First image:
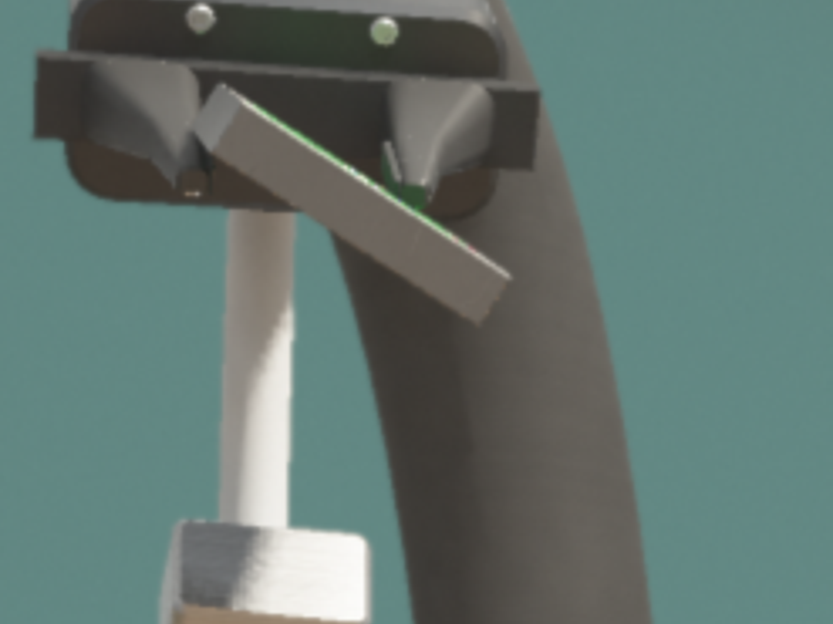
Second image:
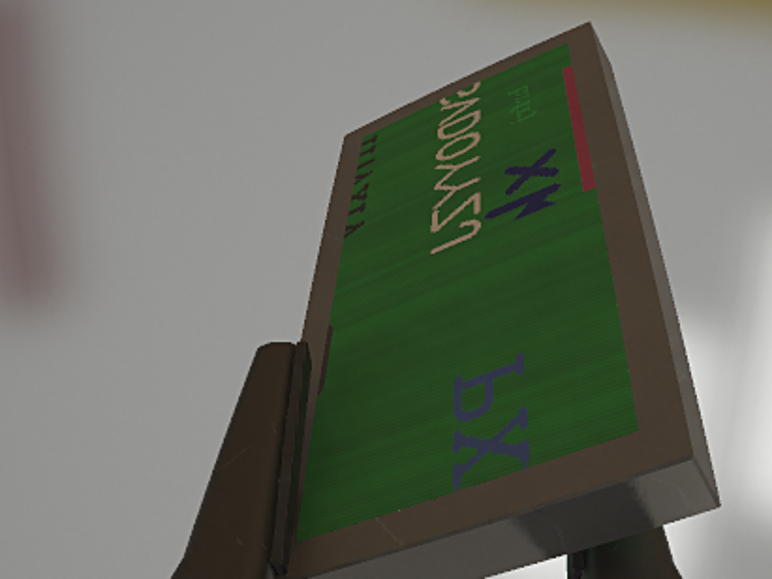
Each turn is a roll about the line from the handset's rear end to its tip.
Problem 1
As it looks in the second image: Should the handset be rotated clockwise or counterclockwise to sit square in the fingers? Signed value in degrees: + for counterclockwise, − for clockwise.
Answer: -30
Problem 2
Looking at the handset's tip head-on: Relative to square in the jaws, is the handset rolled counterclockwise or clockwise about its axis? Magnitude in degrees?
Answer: 30° clockwise
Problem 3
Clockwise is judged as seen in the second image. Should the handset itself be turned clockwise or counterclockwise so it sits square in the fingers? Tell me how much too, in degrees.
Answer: 30° clockwise
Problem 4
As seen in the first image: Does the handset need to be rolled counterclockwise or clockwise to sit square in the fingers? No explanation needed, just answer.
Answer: Counterclockwise
